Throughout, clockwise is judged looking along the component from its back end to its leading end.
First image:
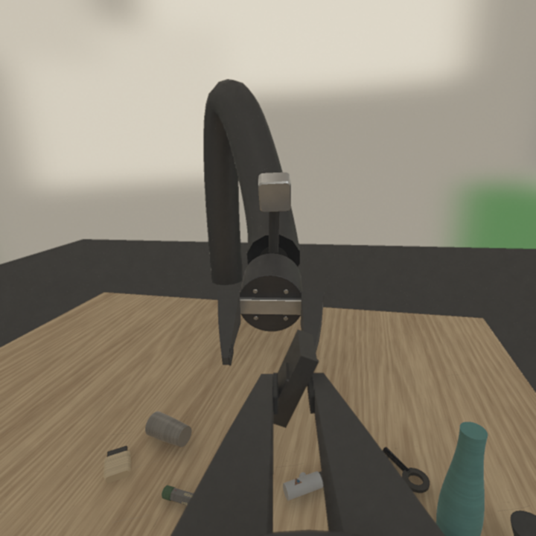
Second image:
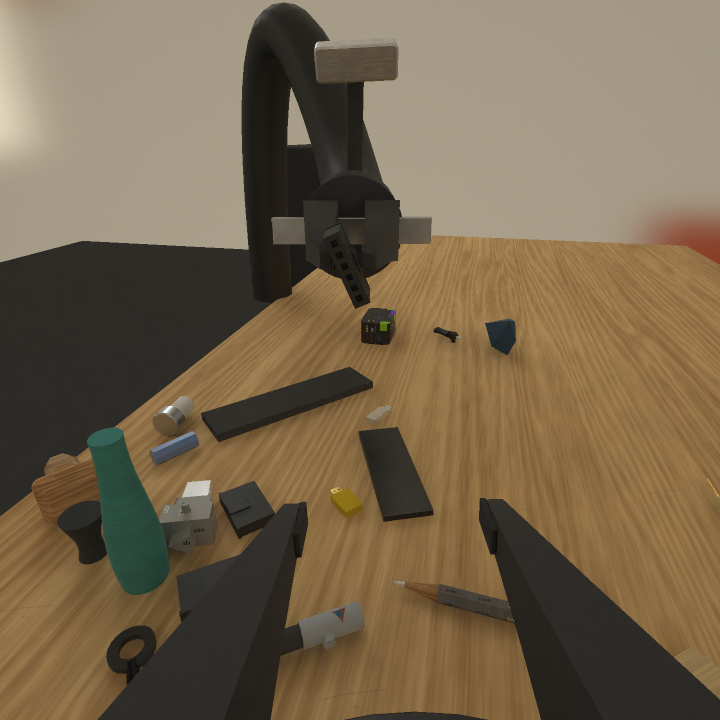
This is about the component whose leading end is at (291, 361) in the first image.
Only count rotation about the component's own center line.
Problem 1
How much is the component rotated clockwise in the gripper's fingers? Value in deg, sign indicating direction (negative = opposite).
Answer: 23
